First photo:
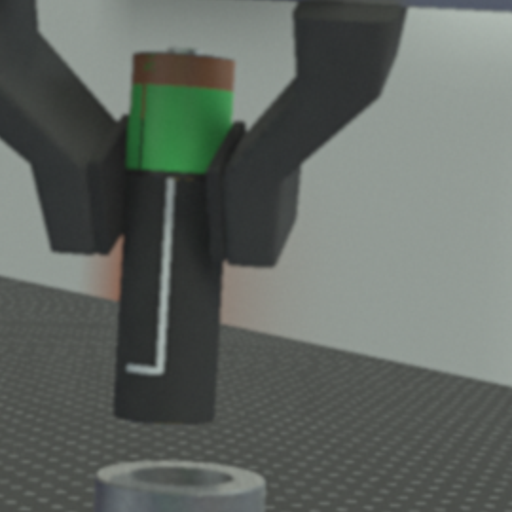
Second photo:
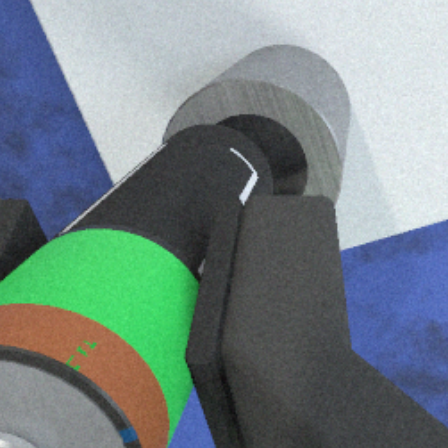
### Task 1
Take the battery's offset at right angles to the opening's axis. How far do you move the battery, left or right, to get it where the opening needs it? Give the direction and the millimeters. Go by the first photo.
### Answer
3.7 mm right

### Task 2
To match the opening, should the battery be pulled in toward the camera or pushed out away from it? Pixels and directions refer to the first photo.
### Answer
Pulled in
